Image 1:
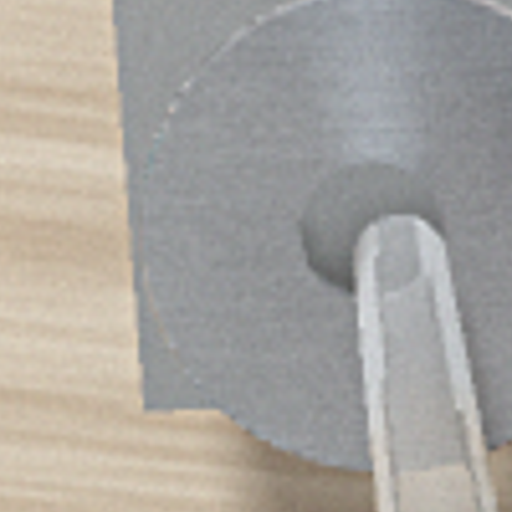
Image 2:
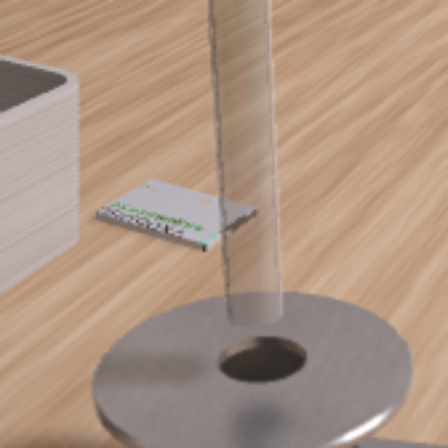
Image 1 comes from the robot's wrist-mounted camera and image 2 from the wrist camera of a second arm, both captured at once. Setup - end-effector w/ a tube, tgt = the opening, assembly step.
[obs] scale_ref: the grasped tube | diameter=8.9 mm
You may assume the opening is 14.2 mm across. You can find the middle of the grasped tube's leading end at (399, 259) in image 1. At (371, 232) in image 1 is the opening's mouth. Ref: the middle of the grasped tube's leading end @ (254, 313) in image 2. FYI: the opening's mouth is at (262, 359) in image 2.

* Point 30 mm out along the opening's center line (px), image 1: (383, 326)
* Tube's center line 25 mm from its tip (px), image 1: (411, 342)
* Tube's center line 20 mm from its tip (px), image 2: (248, 195)
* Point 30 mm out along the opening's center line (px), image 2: (254, 185)
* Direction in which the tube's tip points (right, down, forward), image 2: [0.01, 0.96, 0.29]
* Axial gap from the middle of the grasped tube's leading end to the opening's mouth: 9.4 mm
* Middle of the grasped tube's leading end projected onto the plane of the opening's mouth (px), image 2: (257, 366)
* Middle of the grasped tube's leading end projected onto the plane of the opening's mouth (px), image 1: (395, 232)
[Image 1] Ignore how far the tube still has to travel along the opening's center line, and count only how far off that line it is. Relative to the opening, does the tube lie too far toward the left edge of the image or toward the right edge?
It lies too far toward the right edge.
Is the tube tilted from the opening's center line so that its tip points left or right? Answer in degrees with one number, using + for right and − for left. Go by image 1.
0
